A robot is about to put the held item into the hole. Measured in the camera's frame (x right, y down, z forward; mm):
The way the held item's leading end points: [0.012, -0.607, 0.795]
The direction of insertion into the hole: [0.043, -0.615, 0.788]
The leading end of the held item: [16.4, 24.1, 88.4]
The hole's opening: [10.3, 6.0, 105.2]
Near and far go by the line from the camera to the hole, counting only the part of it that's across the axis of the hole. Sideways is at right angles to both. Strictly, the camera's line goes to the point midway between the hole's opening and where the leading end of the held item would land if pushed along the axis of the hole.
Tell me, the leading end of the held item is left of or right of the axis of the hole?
Right
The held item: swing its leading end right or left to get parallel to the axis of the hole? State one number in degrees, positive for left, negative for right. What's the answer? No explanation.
-2
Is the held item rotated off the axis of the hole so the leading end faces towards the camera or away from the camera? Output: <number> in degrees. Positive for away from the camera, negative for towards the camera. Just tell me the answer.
0
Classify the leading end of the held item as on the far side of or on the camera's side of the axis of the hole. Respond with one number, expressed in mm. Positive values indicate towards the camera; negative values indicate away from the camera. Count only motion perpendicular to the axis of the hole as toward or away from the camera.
-5
